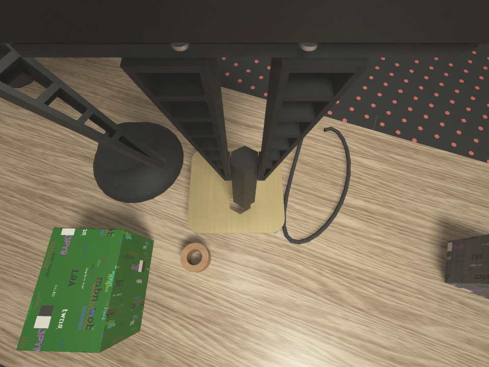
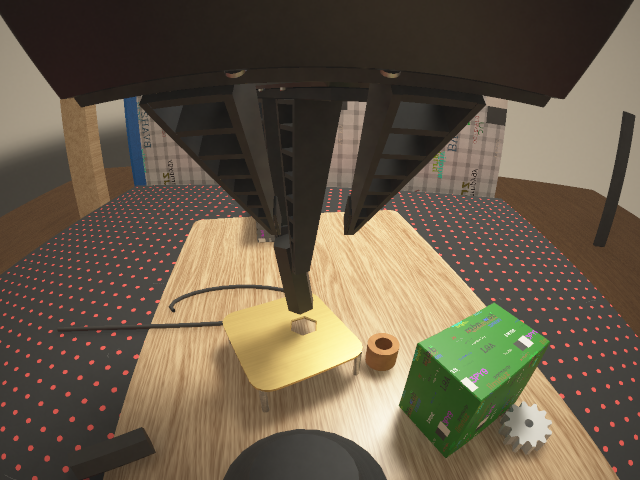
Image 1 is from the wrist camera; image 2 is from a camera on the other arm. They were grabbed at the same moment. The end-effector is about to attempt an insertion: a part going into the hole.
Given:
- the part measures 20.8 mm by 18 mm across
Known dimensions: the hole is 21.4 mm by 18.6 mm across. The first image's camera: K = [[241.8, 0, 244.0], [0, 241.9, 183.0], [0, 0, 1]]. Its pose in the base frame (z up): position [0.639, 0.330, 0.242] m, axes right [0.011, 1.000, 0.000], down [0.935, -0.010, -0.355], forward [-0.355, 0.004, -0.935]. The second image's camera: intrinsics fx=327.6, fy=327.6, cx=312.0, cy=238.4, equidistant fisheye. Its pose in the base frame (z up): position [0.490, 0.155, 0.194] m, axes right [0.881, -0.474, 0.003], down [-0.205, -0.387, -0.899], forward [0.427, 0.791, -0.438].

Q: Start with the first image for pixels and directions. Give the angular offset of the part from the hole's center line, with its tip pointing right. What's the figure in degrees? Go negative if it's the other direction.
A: -1
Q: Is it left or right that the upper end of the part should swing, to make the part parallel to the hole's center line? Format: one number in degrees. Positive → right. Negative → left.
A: -1
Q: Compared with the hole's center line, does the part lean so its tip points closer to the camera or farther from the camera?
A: closer
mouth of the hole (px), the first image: [240, 202]
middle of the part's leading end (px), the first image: [243, 196]
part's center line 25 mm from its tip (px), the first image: [244, 181]
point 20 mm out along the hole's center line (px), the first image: [239, 195]
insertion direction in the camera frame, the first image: [0.00, 0.35, 0.93]
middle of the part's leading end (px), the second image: [301, 305]
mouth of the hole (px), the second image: [303, 325]
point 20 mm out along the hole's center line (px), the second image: [303, 304]
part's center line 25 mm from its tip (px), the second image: [295, 278]
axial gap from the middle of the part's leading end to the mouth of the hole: 17.1 mm
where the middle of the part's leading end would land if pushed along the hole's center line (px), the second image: [301, 322]
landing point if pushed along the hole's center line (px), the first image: [244, 202]
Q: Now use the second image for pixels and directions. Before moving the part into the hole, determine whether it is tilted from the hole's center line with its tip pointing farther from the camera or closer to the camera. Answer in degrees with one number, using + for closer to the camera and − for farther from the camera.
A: -3
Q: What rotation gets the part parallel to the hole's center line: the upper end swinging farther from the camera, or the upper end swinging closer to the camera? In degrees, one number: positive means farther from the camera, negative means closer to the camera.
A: 3
